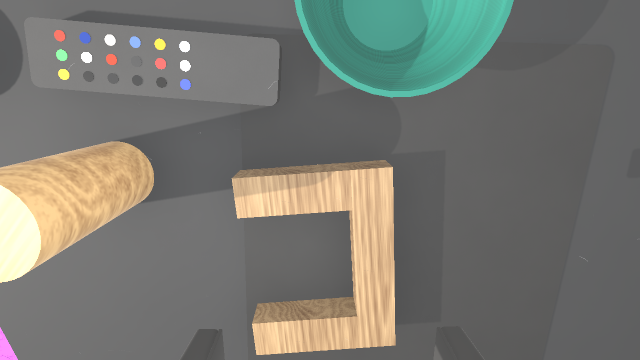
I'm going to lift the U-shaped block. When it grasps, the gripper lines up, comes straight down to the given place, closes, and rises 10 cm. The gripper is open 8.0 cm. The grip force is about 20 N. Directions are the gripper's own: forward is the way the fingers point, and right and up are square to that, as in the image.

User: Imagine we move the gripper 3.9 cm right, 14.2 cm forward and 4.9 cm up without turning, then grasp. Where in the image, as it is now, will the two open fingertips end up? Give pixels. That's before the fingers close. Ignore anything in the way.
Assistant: (320, 153) and (425, 153)

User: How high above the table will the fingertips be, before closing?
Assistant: 0.3 cm

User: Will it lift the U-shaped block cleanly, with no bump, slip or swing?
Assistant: No

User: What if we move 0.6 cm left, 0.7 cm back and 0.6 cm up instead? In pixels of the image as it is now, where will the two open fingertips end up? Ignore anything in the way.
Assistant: (199, 350) and (424, 347)

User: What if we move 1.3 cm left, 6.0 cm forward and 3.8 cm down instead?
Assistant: (232, 327) and (369, 326)
